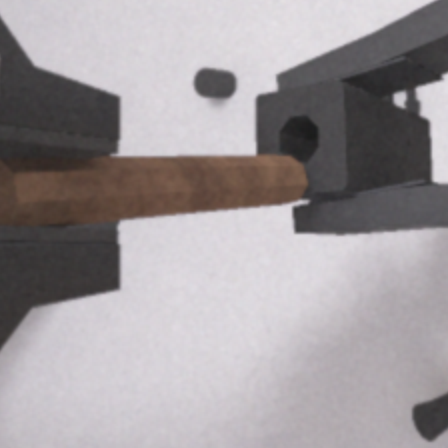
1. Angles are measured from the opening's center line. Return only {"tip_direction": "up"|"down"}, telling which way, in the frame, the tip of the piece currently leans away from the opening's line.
{"tip_direction": "up"}

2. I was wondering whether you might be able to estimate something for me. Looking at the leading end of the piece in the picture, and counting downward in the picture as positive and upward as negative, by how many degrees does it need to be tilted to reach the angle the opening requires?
+6°

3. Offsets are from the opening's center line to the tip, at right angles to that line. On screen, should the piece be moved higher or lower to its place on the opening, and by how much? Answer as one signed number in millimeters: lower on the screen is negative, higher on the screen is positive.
+9.6 mm
